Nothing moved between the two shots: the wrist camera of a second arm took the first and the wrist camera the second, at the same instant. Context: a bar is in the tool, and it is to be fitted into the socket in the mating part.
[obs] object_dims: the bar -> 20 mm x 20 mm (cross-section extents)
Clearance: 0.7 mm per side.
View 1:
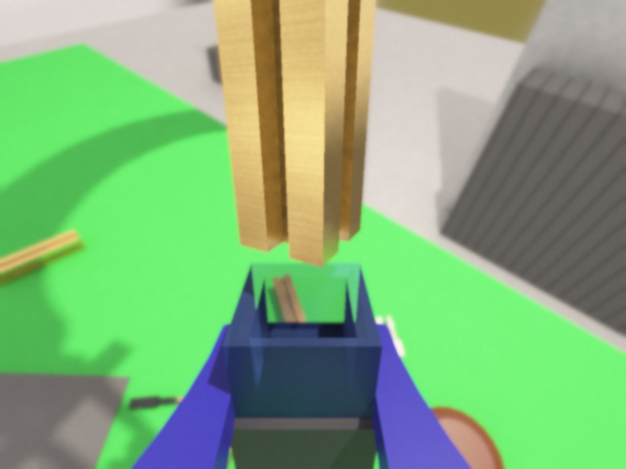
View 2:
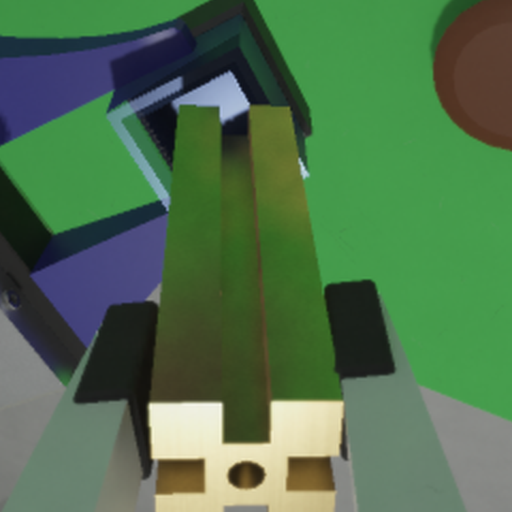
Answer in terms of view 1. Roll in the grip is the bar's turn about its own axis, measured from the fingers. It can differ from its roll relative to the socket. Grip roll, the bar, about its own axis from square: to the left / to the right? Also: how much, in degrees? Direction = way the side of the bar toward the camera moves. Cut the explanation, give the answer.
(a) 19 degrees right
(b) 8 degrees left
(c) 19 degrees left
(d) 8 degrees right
b
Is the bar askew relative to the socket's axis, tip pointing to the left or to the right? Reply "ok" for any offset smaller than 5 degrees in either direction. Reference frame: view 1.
ok
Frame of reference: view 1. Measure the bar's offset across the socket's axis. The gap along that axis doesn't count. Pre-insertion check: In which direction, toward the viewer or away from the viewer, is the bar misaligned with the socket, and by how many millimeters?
Away from the viewer, 6.0 mm
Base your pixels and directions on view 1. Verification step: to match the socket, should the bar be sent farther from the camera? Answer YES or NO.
NO
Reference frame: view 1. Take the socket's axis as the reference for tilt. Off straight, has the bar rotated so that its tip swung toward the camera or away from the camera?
Toward the camera
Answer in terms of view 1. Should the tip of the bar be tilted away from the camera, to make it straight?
Yes
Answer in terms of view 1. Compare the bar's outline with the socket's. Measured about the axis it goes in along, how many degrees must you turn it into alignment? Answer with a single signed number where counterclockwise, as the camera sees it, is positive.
+29 degrees
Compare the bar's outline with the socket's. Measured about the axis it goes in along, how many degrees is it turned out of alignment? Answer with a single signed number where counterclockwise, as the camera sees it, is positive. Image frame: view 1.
-29 degrees
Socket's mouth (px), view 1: (304, 296)
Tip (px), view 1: (303, 237)
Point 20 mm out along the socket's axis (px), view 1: (303, 215)
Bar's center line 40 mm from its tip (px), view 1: (300, 29)
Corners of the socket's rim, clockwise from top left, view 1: (264, 270), (346, 270), (357, 330), (248, 330)
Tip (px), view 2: (234, 157)
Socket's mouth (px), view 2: (209, 146)
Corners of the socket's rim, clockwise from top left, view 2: (134, 123), (230, 74), (282, 167), (189, 211)
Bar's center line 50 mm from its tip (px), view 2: (239, 296)
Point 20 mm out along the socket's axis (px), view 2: (205, 190)
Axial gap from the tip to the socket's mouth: 12.1 mm
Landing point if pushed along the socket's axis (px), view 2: (235, 132)
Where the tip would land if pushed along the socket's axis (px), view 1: (304, 281)
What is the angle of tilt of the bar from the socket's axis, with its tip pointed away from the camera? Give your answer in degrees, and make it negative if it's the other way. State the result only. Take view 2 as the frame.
1
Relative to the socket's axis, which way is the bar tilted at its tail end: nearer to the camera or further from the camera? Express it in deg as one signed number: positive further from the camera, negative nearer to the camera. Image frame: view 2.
-1
